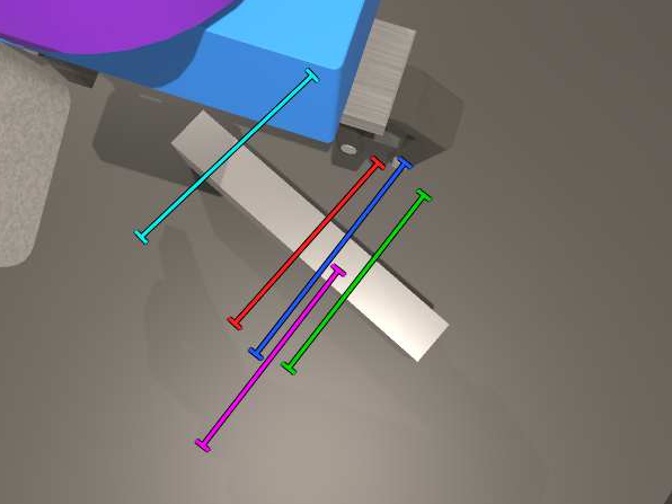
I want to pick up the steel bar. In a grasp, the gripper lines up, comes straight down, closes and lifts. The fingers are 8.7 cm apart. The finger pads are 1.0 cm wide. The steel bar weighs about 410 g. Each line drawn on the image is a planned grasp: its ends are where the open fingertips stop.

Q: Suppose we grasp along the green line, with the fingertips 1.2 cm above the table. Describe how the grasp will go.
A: It's held firmly, and lifts cleanly.
